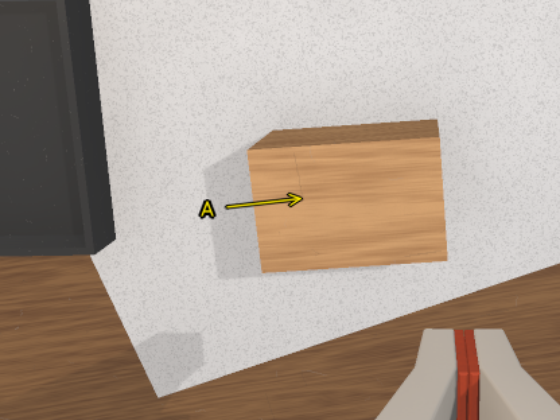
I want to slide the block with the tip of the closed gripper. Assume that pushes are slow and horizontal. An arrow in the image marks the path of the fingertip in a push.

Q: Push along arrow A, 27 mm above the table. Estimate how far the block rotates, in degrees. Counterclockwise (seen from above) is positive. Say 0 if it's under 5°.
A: 0
